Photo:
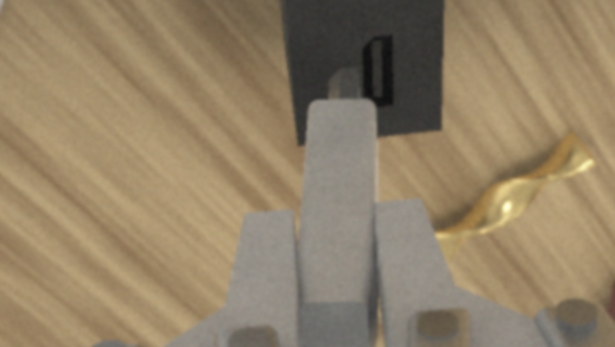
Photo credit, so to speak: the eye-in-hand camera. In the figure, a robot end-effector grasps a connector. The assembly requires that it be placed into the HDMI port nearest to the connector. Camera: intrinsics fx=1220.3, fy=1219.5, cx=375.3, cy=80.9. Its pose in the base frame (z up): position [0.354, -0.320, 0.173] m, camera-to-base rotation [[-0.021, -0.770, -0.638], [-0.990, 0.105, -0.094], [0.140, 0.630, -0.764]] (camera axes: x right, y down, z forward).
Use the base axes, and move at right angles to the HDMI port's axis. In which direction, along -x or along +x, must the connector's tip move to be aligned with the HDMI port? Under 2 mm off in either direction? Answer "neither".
neither

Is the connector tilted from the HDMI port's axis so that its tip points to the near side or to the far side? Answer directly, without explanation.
Far side

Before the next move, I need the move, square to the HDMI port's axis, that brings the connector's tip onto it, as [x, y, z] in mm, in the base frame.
[1.4, -5.7, 0.0]

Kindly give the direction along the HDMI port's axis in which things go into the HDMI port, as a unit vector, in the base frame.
[0.00, 0.00, -1.00]

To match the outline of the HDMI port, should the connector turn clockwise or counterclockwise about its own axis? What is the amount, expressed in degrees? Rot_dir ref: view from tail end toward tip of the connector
1 degree clockwise

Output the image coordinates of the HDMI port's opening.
[378, 72]

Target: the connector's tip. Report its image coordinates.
[346, 103]

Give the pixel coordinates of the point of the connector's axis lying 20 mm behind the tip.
[342, 191]

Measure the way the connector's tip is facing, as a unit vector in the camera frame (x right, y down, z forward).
[0.01, -0.60, 0.80]

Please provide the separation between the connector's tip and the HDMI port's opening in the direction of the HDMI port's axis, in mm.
4.9

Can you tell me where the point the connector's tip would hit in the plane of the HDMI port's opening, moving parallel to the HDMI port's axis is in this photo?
[342, 83]

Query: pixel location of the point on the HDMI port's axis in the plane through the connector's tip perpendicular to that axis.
[382, 92]

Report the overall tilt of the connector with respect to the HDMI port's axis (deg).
9
